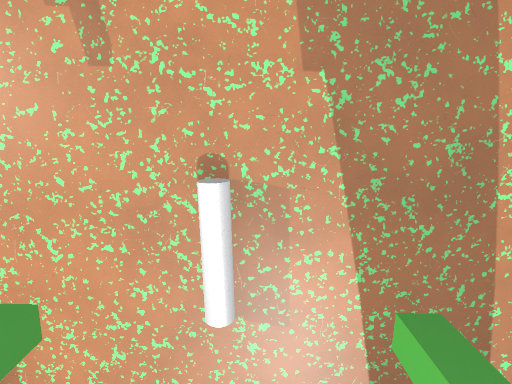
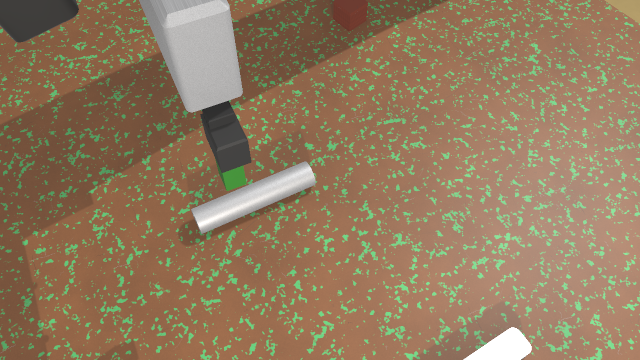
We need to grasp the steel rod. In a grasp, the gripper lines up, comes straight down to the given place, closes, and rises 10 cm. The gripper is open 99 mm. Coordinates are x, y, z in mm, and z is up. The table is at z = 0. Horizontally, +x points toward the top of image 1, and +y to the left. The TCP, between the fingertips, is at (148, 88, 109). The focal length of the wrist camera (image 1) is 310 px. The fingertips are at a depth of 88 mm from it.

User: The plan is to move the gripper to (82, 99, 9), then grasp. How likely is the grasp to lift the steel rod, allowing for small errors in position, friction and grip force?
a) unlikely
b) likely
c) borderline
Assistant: b
